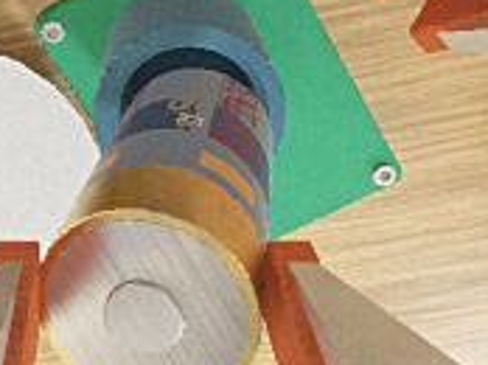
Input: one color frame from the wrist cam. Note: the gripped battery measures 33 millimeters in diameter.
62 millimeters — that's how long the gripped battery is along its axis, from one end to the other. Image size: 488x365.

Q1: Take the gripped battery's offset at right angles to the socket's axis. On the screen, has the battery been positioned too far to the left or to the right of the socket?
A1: It has been positioned too far to the right.

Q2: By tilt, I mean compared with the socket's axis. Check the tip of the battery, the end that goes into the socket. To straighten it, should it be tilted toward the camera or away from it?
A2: Toward the camera

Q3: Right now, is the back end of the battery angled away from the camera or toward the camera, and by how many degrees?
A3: Toward the camera, 2 degrees

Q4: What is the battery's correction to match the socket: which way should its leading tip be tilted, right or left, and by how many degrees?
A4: Left, 10 degrees
